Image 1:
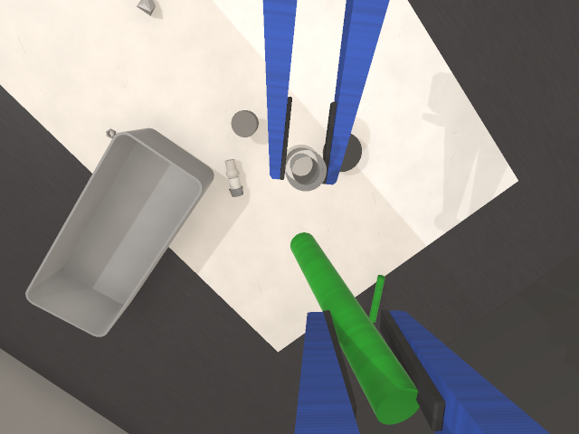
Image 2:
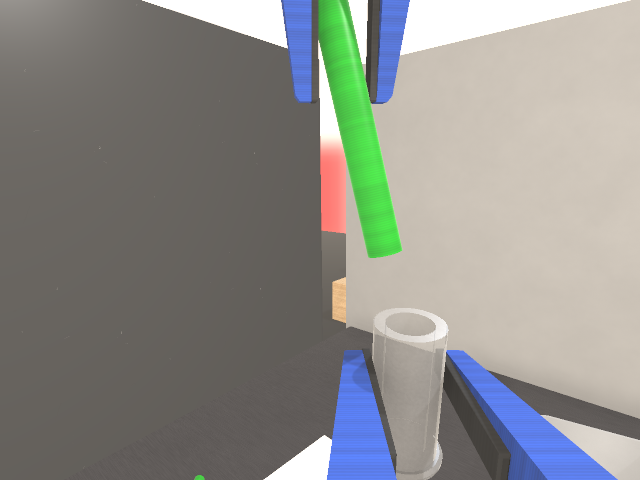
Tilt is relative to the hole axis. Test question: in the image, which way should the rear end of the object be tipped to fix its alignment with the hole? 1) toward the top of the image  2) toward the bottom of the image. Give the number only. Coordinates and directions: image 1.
1
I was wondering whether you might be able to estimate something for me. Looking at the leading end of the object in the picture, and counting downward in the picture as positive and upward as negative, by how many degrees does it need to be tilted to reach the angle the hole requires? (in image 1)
+10°
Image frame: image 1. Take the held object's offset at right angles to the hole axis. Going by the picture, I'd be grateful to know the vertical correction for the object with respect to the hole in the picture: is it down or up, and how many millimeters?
Up, 29.1 mm
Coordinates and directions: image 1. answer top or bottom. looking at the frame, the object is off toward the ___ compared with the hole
bottom
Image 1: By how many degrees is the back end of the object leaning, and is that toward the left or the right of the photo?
12°, toward the right.
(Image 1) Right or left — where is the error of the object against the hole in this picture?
Left
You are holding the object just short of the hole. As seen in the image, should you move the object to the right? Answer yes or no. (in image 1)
Yes
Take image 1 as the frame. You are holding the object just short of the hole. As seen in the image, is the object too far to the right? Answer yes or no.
No
